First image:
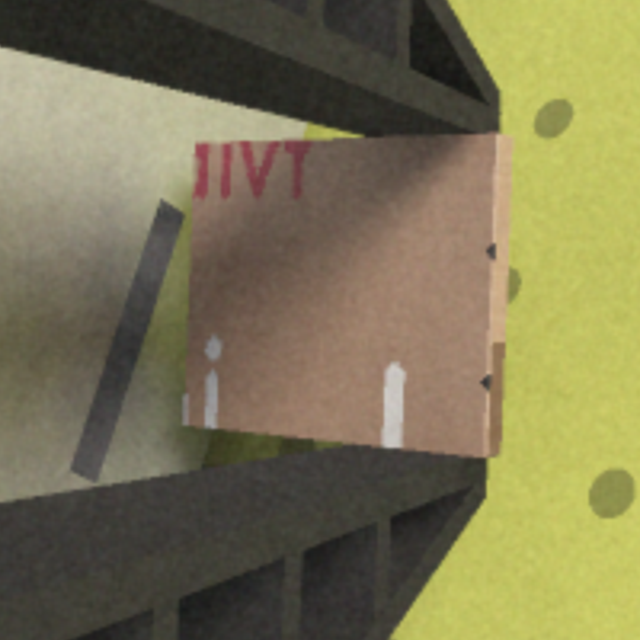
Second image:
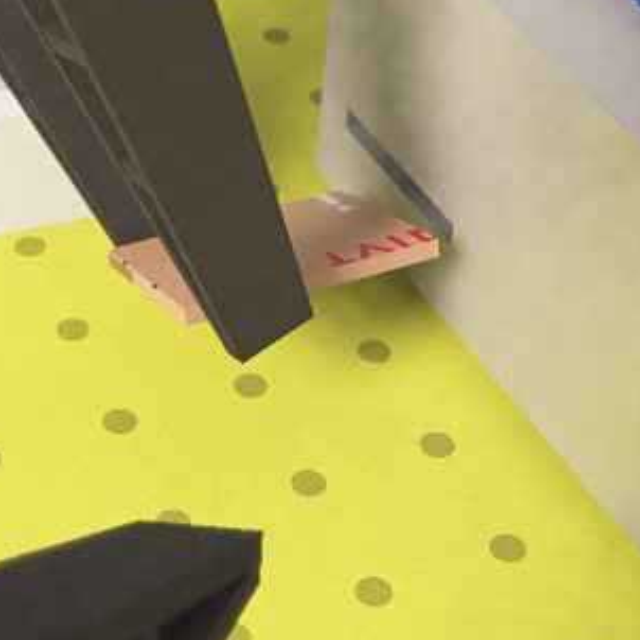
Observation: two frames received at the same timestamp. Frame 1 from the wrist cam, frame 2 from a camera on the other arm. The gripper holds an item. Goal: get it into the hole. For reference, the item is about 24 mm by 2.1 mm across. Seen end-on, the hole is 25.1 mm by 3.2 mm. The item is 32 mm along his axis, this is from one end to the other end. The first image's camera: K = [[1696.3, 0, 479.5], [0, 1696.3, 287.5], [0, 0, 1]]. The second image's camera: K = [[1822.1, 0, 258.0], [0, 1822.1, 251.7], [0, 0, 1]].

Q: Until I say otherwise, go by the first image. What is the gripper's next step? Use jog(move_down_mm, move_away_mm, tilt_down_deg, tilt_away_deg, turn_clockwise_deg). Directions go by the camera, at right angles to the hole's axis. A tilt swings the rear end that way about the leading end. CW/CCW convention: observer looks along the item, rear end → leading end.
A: jog(4.6, -3.7, -2, 1, 23)
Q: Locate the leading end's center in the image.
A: [196, 284]
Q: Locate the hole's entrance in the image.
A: [129, 337]
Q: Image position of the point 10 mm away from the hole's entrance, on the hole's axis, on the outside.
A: [214, 338]
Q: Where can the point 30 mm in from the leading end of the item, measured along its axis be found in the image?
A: [478, 295]
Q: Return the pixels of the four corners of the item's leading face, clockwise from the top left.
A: [193, 142], [210, 145], [199, 423], [181, 424]
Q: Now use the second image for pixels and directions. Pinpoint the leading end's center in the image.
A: [390, 220]
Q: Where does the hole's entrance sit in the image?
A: [397, 174]
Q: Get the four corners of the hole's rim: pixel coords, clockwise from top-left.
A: [348, 108], [454, 225], [450, 246], [345, 128]
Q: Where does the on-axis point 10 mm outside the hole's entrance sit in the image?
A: [326, 195]
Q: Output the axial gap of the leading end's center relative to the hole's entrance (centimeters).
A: 0.43 cm
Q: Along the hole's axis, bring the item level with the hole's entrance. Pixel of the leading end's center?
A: [420, 211]
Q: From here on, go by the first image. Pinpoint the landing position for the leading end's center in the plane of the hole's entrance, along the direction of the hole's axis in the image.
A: [161, 284]
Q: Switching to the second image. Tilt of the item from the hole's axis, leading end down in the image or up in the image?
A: Down
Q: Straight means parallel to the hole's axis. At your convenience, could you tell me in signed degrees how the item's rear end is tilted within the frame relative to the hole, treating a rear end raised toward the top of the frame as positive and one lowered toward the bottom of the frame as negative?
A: +1.8°
